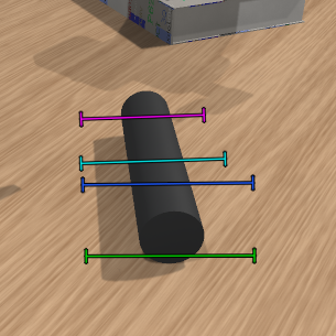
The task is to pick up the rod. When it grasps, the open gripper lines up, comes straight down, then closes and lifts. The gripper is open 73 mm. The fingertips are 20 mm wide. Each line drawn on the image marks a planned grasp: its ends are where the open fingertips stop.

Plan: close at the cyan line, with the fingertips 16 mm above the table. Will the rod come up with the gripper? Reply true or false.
true
